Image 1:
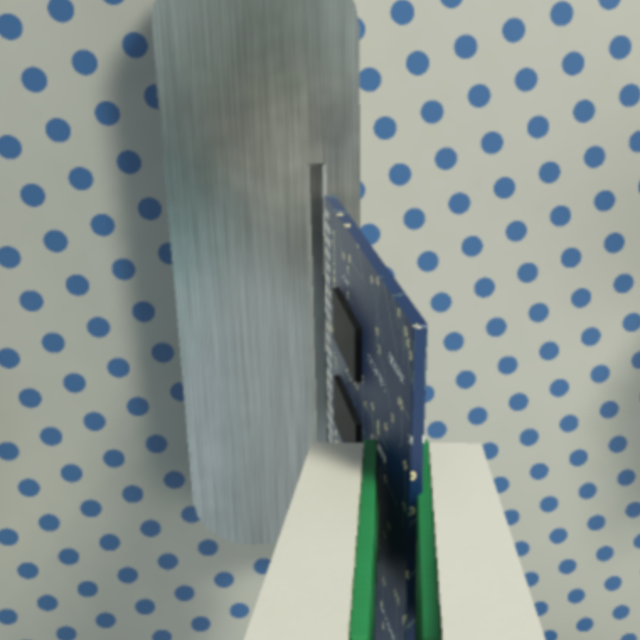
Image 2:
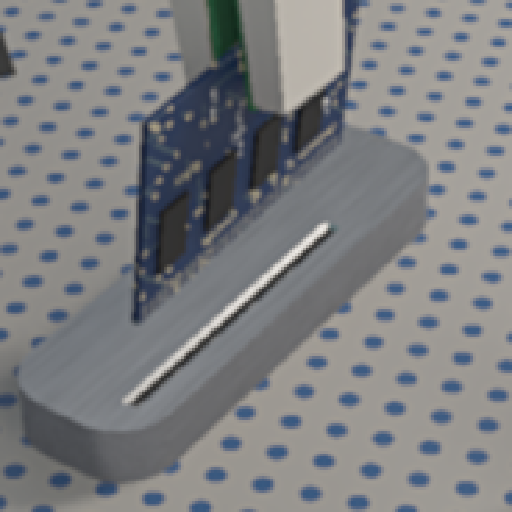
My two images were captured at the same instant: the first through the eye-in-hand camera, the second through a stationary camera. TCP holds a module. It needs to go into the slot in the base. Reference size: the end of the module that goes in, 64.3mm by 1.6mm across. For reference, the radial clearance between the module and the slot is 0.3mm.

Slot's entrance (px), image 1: (320, 345)
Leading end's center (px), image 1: (332, 388)
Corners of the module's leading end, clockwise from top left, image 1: (324, 202), (334, 201), (338, 543), (329, 544)
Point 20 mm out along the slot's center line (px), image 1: (326, 395)
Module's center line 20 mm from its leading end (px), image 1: (360, 454)
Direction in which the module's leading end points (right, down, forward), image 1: [-0.27, -0.40, 0.87]
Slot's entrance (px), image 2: (236, 310)
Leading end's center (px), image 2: (241, 228)
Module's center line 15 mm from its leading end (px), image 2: (247, 168)
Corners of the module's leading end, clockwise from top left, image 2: (134, 319), (331, 142), (337, 146), (142, 323)
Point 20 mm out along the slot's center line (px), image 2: (234, 225)
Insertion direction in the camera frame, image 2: [0.00, 0.80, 0.60]
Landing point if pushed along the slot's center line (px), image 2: (243, 310)
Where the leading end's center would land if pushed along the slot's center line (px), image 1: (325, 340)
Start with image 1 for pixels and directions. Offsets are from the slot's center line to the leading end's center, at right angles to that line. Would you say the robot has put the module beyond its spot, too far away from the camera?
No
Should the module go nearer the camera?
No
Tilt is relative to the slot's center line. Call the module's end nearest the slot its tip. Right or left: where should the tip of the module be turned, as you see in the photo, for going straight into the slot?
right
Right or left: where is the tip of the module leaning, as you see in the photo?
left
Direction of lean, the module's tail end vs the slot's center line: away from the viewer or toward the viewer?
Away
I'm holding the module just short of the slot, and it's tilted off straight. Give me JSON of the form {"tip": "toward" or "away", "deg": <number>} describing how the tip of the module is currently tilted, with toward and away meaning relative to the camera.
{"tip": "toward", "deg": 3.3}
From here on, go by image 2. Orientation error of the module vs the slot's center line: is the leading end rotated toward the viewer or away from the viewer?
Away
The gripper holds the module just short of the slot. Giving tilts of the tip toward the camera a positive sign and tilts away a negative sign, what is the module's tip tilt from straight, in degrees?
-7.0°
